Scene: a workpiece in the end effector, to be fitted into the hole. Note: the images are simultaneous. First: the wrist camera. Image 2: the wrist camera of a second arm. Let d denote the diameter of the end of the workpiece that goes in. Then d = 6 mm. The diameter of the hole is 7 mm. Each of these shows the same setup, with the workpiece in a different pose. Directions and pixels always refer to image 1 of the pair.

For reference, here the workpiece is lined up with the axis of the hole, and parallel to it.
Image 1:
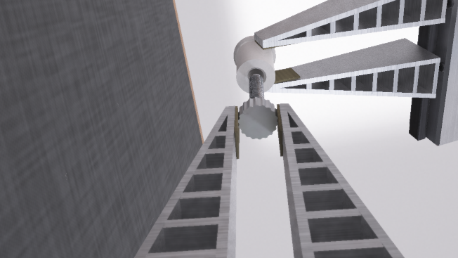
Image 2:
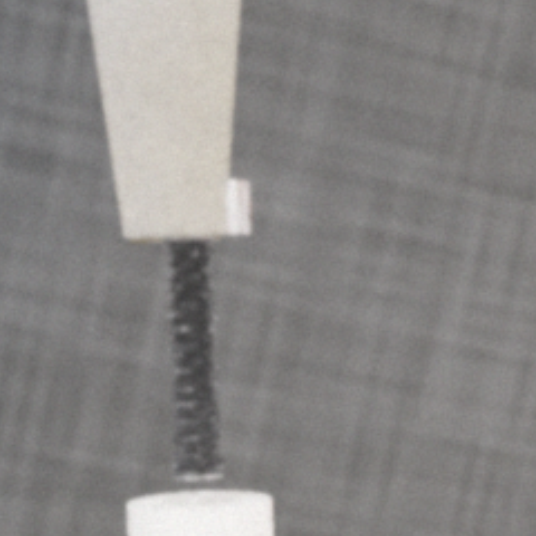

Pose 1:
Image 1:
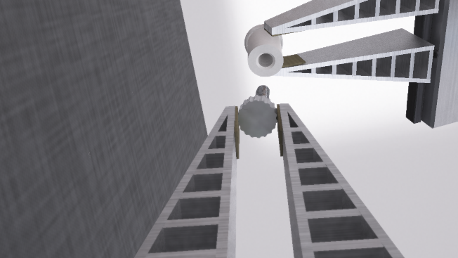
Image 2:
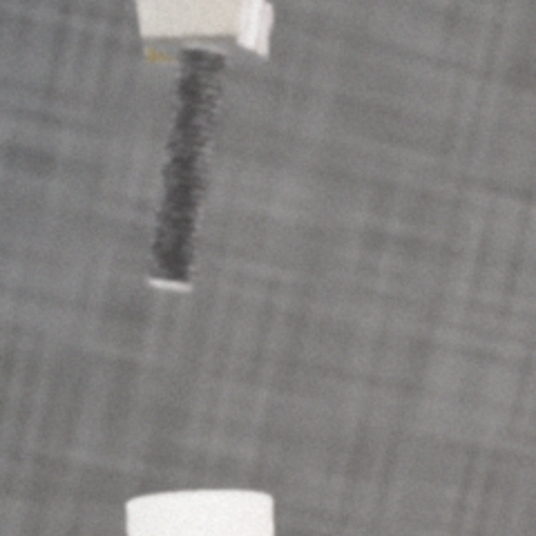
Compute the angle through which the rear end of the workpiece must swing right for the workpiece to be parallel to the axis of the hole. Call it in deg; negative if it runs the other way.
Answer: +5
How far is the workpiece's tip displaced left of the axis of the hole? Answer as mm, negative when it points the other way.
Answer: +2.2
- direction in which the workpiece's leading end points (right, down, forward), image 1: [0.04, -0.24, 0.97]

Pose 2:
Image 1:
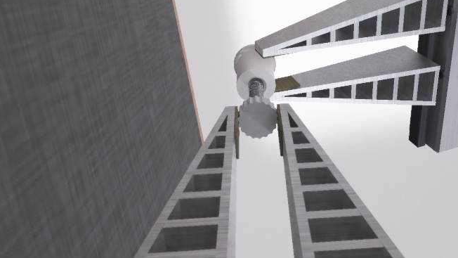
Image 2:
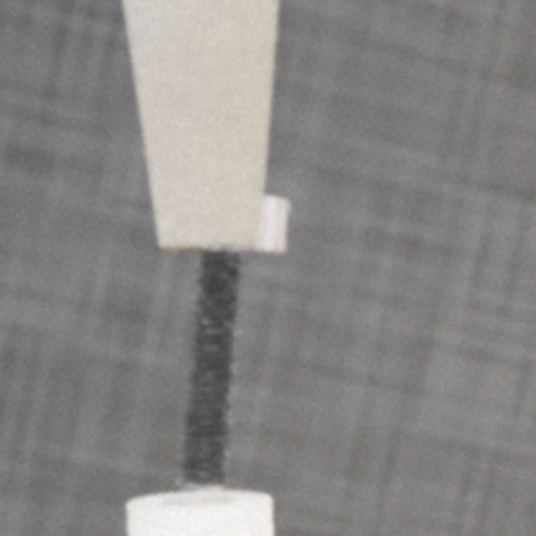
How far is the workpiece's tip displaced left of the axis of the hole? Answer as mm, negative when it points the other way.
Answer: +0.1
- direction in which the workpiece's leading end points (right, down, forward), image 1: [-0.06, -0.30, 0.95]

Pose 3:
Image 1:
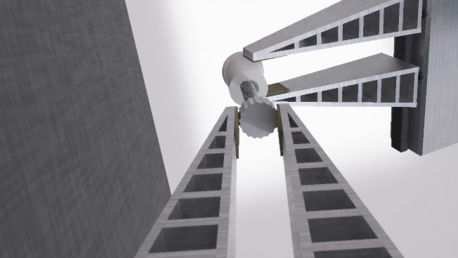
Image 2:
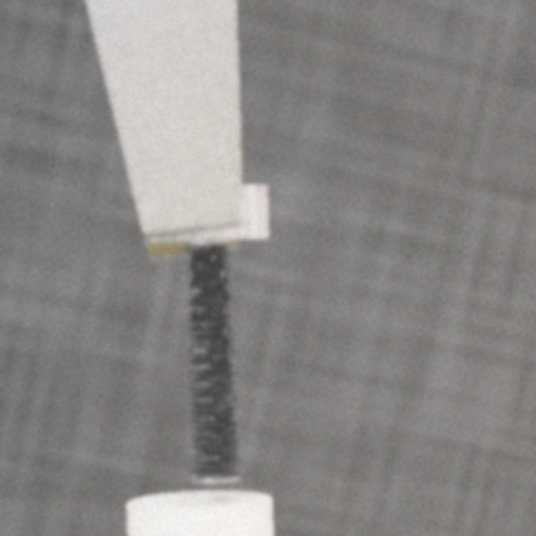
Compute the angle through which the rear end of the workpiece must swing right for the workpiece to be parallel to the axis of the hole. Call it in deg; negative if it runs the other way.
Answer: -1
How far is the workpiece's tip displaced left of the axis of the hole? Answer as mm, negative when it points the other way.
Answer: +0.3
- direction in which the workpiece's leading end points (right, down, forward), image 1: [-0.18, -0.32, 0.93]

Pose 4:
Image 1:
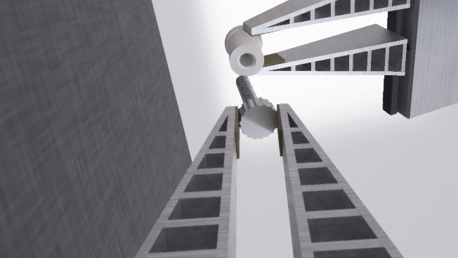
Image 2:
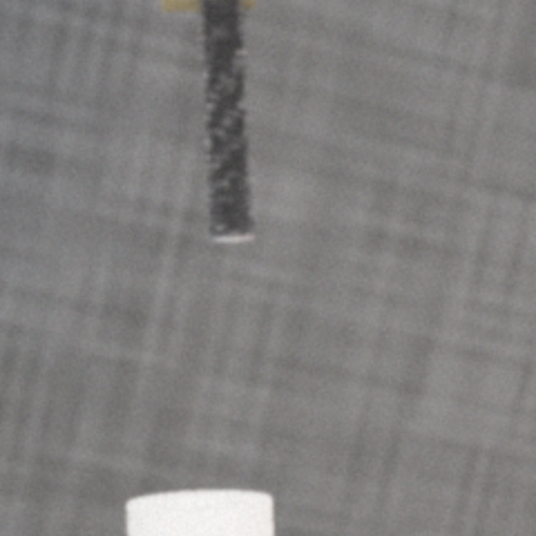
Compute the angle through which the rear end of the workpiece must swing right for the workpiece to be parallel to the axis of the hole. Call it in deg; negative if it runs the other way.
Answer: -7
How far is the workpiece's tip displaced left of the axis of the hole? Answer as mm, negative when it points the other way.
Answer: +3.5
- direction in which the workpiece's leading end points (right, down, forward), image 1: [-0.24, -0.41, 0.88]
